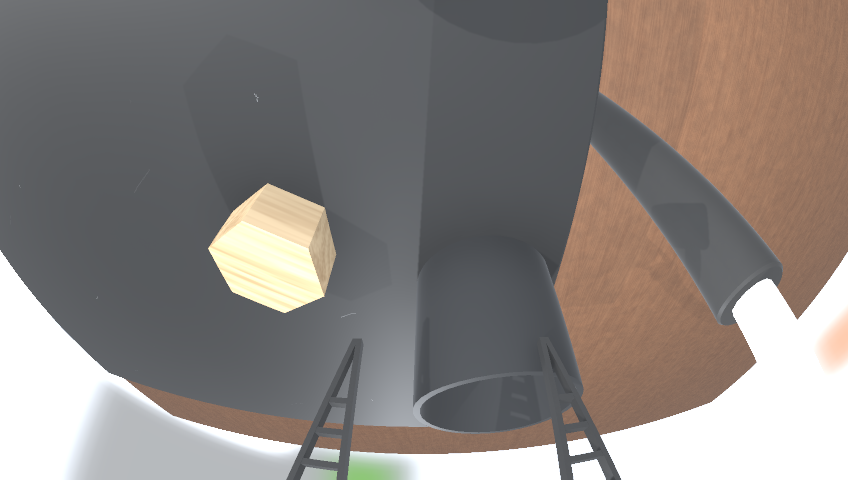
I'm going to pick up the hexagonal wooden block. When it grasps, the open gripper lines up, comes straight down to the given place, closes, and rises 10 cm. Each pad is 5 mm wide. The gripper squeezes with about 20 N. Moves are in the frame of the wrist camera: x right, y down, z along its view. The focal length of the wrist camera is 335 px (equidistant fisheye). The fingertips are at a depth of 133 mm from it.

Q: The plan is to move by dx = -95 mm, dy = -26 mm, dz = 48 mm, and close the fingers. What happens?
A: It's held firmly, and lifts cleanly.

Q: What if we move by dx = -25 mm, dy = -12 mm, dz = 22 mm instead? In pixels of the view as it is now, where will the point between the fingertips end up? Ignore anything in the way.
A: [395, 304]

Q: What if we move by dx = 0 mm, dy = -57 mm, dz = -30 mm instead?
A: [461, 194]

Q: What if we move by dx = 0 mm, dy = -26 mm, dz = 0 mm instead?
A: [452, 281]

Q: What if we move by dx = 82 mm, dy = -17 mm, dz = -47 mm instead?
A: [697, 314]

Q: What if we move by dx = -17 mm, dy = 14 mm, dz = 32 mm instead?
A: [412, 349]

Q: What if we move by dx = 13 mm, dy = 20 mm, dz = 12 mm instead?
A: [477, 375]

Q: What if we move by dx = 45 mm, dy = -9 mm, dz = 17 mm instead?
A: [542, 310]

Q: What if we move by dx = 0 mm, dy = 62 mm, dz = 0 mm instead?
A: [448, 462]
